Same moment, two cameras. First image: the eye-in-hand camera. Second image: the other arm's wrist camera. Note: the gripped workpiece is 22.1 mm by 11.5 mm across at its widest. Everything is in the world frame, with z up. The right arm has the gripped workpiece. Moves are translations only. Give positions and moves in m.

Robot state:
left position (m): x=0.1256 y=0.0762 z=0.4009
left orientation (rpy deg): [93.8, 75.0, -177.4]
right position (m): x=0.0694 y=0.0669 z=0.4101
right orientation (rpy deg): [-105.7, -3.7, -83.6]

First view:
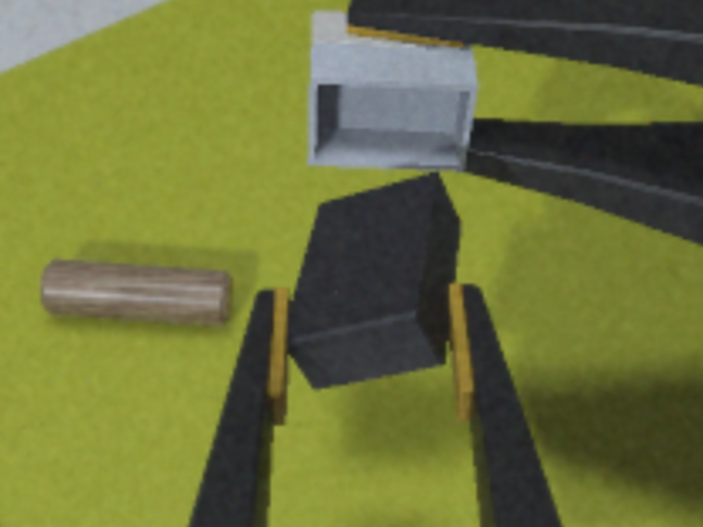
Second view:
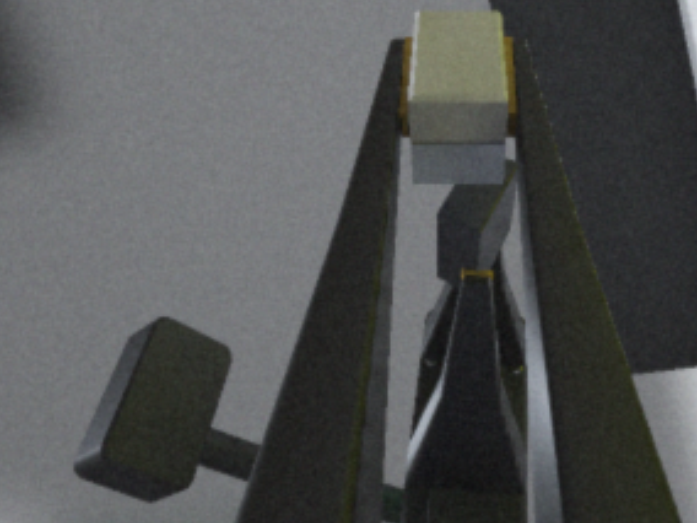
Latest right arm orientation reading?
[-105.7, -3.7, -83.6]

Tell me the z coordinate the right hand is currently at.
0.4101 m
